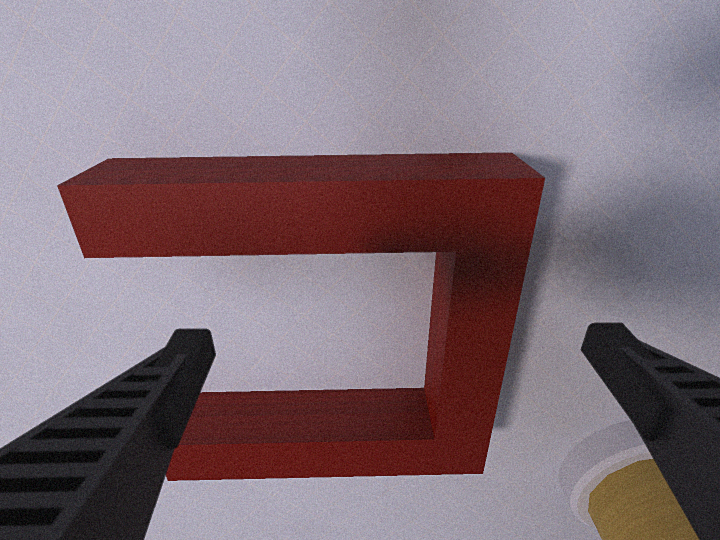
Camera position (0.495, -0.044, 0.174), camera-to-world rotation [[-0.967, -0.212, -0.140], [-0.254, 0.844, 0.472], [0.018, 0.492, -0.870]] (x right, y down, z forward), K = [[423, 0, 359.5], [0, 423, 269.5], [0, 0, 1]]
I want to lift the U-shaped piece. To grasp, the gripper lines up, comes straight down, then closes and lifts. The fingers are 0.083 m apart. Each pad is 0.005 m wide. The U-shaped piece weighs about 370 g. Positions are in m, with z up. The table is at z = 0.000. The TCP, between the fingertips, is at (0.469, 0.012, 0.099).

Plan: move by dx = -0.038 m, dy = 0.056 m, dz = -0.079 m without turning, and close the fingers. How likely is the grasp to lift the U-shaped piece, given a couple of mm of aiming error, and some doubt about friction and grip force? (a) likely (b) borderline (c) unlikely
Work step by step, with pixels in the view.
Open fingertips: (335, 340) and (515, 337)
Their height above the table: 0.021 m
Way in: clear.
The fingers overlap it by 0.014 m from their tips.
Width at the pads: 0.027 m
Once gripped, the pads press on it head-on.
Weight: about 370 g
Center of mass: (354, 335), 0.054 m horizontally from the middle of where it's gripped
The pads can hold that.
Answer: a
